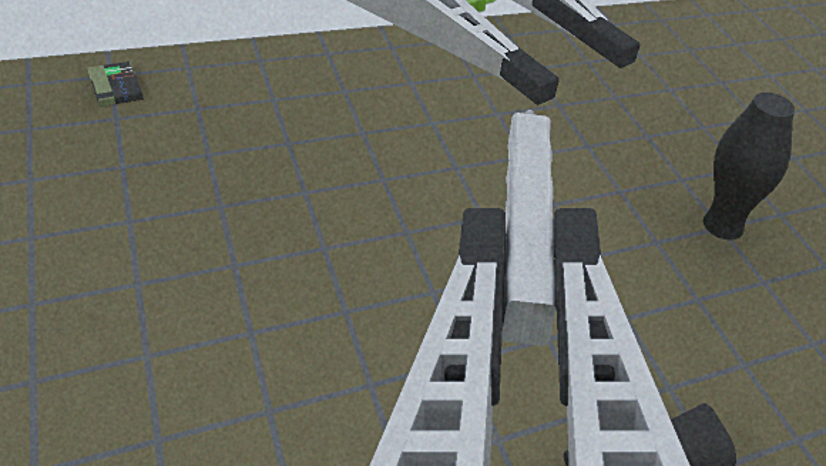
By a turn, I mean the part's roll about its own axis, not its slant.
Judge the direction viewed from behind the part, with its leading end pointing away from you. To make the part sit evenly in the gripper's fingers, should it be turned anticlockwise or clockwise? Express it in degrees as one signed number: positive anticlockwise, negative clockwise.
8
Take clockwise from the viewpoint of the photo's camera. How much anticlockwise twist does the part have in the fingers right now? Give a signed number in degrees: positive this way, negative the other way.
-8
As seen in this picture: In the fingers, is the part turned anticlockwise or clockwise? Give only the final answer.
clockwise
